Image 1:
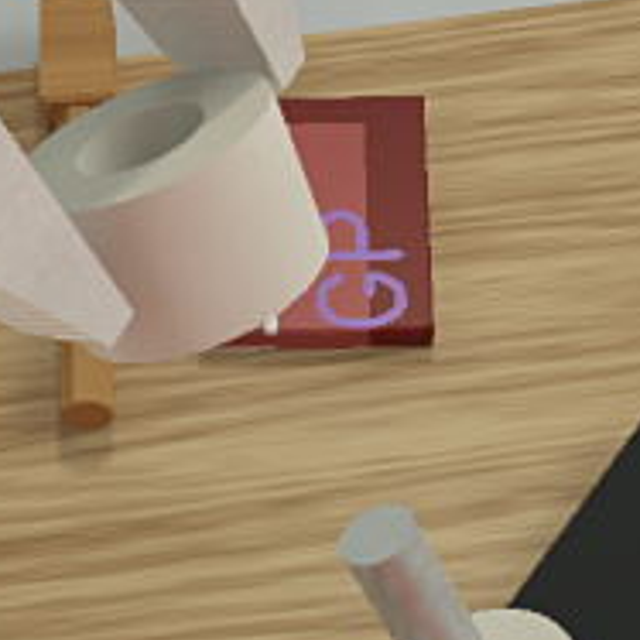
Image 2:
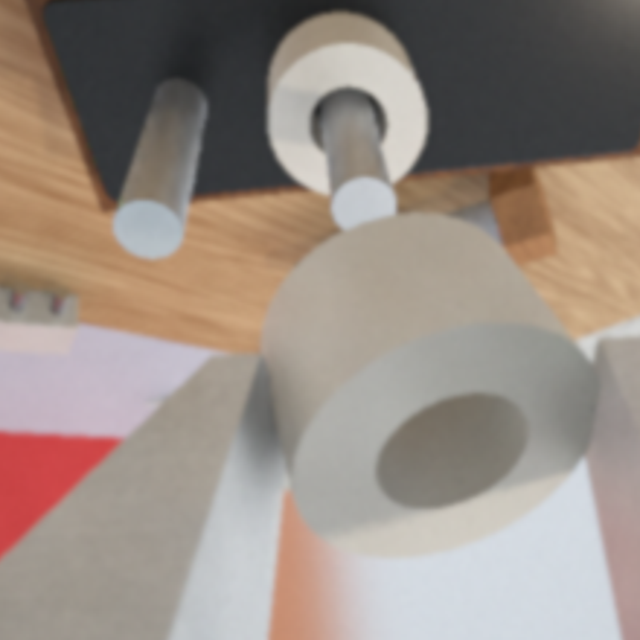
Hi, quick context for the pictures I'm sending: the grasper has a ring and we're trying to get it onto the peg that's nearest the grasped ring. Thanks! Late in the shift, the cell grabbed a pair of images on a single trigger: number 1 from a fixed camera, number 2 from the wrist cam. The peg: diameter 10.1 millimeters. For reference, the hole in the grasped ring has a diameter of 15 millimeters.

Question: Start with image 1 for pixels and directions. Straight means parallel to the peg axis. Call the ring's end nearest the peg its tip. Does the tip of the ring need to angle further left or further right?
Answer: Further right
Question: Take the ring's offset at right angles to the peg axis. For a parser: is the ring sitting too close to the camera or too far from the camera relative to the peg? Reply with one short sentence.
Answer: It is too far from the camera.
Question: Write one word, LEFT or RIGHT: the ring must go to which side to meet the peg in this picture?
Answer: RIGHT
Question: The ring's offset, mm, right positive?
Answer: -2.8 mm
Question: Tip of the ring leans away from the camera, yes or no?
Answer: No
